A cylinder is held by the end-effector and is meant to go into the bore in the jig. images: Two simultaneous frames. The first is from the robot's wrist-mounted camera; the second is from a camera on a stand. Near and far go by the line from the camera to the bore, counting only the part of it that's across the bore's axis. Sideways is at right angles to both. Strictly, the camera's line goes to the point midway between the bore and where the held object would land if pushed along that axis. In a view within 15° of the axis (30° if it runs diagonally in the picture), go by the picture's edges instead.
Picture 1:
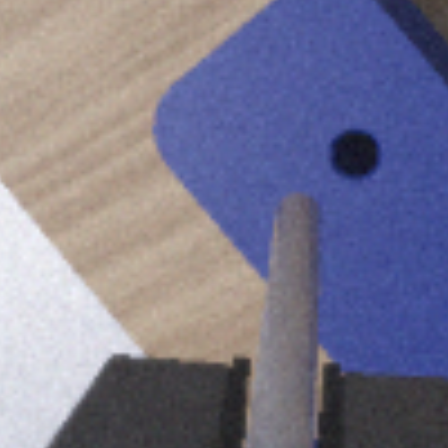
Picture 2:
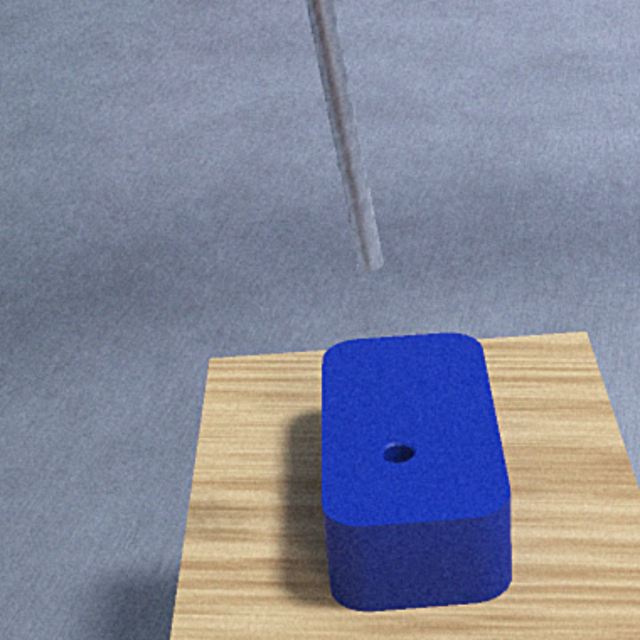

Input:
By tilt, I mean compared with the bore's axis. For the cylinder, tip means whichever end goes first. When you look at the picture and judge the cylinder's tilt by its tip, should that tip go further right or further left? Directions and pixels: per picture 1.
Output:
The tip should go further right.
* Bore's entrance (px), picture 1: (355, 154)
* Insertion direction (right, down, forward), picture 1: [0.21, -0.03, 0.98]
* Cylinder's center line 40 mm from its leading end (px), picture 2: (322, 12)
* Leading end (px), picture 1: (298, 215)
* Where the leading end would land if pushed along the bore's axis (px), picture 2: (384, 461)
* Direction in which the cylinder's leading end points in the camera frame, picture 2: [0.16, 0.91, 0.38]
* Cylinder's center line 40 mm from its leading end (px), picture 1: (285, 386)
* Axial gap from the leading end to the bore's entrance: 37.5 mm
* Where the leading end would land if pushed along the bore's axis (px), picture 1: (357, 125)
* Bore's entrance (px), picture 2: (398, 452)
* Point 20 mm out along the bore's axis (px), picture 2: (391, 352)

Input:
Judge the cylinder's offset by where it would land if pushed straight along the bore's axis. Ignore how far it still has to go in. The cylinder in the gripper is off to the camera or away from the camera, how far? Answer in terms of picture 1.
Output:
To the camera, 3.0 mm.

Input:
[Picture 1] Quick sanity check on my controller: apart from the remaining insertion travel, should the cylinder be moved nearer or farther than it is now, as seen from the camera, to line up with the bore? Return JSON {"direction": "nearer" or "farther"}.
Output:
{"direction": "farther"}
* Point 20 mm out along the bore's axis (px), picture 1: (326, 201)
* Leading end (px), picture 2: (370, 265)

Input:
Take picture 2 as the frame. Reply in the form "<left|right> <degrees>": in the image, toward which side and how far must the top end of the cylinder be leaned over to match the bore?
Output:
right 6
